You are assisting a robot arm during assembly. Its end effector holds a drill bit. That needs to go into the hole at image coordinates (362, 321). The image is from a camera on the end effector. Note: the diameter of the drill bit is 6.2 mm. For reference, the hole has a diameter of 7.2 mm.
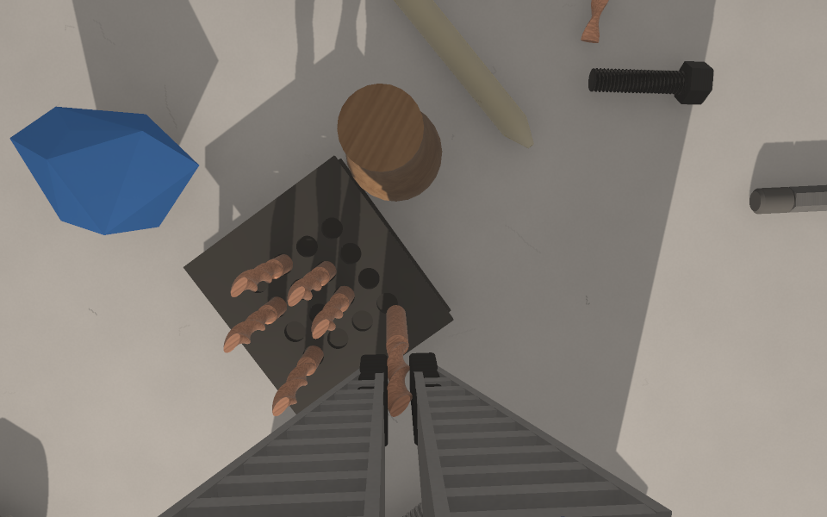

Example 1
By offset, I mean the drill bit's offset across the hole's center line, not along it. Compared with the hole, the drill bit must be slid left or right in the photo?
Left
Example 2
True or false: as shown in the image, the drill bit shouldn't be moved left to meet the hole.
False
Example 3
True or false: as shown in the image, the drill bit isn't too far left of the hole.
True
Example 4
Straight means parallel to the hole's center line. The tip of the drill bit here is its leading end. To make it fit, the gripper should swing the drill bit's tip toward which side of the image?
Right
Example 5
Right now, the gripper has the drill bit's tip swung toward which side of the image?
Left
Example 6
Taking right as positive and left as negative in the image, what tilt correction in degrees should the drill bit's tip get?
3°
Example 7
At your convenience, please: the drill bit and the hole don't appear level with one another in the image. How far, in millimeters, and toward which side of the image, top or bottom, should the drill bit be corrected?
Toward the bottom, 4 mm
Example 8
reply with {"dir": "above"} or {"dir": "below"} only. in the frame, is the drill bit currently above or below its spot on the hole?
{"dir": "above"}
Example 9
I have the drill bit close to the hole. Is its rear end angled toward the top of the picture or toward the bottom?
Bottom
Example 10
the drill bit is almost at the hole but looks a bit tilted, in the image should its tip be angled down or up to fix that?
its tip should be angled down.
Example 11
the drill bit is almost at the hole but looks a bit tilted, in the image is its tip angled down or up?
its tip is angled up.
